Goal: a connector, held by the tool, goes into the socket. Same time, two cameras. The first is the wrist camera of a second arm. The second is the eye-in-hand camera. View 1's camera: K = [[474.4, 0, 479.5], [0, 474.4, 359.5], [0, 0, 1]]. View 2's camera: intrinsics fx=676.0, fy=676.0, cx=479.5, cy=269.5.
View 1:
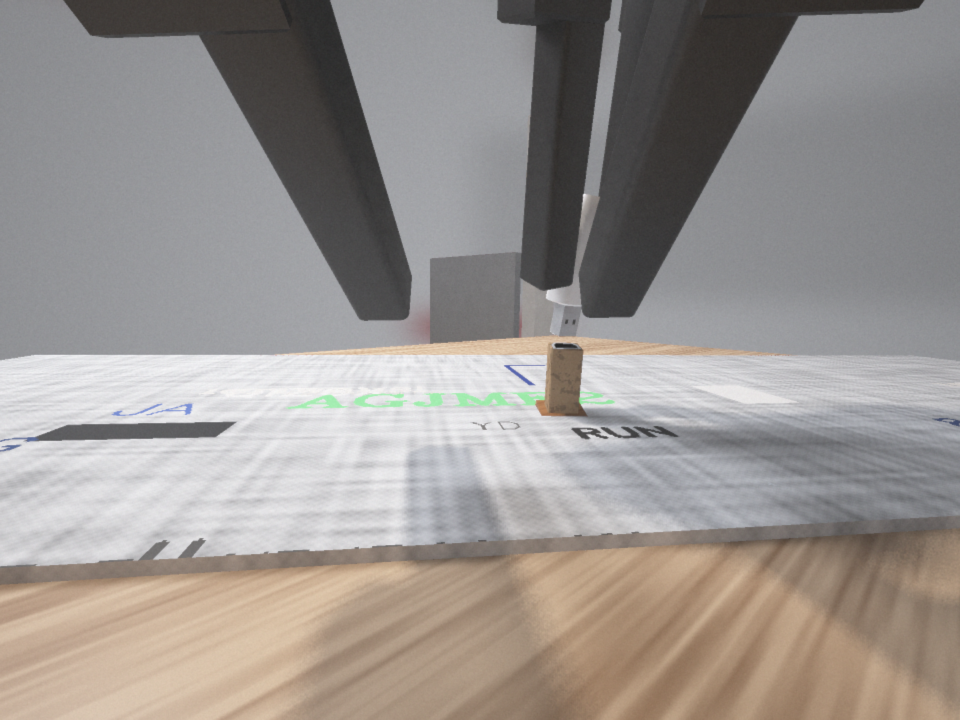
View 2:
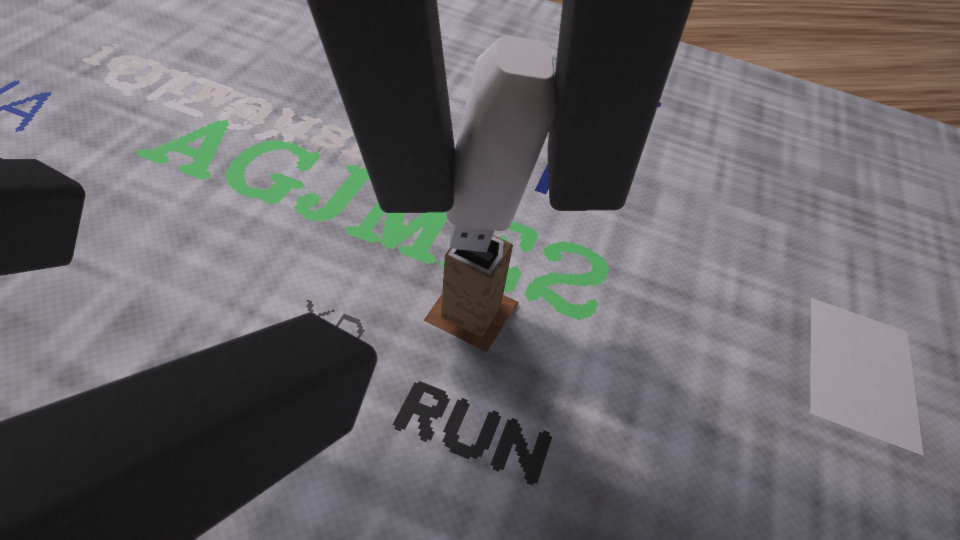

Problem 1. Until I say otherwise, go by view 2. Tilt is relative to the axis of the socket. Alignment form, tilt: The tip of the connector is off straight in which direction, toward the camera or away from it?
The tip is off straight by 3° away from the camera.
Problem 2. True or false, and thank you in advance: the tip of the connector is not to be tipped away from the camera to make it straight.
True
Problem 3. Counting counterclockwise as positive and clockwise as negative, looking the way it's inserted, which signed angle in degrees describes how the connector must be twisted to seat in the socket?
-28°
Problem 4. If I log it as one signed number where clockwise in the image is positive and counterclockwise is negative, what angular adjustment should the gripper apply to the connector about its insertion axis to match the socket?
28°
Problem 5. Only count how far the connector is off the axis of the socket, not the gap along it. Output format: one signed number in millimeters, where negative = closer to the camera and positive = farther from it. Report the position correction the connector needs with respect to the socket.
1
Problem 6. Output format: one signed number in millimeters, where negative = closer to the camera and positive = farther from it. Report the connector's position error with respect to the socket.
-1
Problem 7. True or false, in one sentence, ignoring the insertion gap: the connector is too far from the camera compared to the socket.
False, it is not too far from the camera.
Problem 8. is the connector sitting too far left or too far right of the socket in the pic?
too far left
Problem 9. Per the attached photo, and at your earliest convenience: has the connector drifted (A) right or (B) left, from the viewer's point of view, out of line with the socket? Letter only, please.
B
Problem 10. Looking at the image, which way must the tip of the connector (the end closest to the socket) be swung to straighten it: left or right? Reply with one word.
right
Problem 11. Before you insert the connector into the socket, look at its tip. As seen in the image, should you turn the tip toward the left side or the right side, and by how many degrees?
The right side, 7 degrees
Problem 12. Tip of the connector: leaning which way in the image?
Left
